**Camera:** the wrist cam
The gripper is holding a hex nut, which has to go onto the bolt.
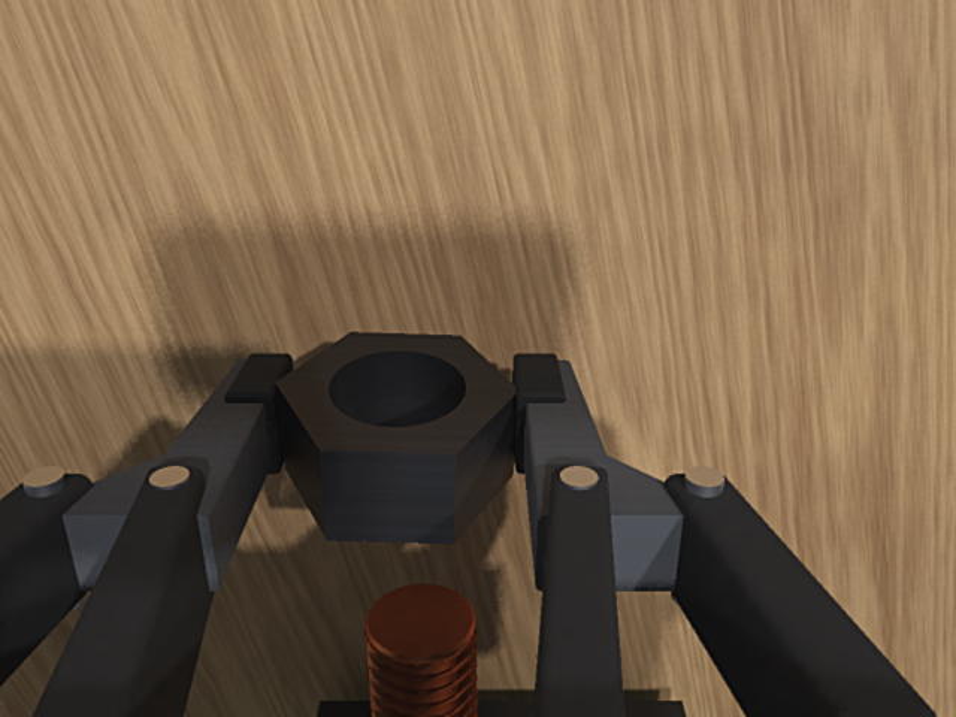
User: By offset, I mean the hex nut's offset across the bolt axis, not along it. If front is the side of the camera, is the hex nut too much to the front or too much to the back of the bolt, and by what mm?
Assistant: Too much to the back, 3.1 mm.
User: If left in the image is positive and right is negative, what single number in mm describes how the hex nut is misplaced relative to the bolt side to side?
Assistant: +2.5 mm
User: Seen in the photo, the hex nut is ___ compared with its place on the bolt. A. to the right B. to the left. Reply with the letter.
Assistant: B
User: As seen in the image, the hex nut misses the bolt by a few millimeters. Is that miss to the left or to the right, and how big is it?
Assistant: To the left, 2.5 mm
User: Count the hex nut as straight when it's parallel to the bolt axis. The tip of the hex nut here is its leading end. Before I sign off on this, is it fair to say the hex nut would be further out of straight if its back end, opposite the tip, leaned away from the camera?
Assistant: No
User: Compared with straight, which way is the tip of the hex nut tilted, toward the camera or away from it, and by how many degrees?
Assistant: Away from the camera, 7°
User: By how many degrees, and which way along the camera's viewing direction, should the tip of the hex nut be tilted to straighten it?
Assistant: 7° toward the camera
